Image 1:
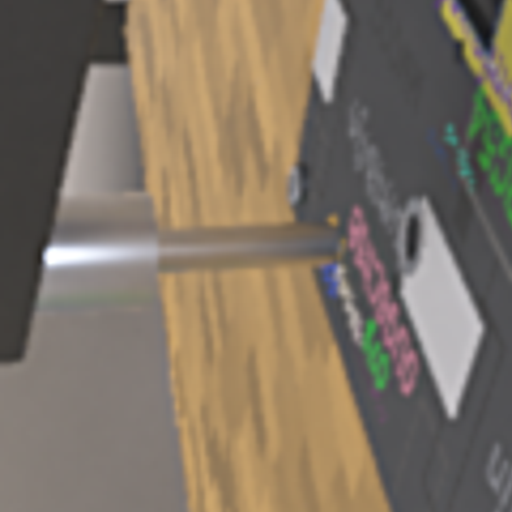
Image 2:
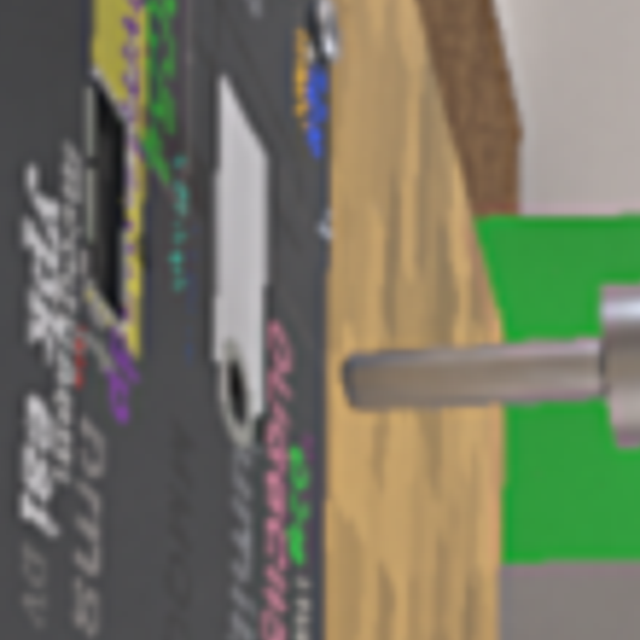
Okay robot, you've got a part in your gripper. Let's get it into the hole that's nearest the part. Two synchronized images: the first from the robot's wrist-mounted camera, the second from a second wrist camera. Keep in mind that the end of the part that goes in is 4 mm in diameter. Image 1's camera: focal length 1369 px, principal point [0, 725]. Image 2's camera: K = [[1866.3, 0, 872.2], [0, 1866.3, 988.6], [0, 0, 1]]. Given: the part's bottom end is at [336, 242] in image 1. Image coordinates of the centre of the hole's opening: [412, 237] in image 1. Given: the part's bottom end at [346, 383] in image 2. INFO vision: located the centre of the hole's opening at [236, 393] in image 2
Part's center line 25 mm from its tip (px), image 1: [74, 255]
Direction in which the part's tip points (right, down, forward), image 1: [1.00, -0.06, 0.05]
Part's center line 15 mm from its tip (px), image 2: [567, 370]
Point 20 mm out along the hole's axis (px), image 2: [532, 386]
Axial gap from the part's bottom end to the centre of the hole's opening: 7.4 mm
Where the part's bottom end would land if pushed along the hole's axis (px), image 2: [237, 386]
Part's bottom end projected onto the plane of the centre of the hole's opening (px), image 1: [413, 241]

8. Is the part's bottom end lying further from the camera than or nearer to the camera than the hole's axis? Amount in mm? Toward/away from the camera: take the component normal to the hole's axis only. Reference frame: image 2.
Further, 0.3 mm
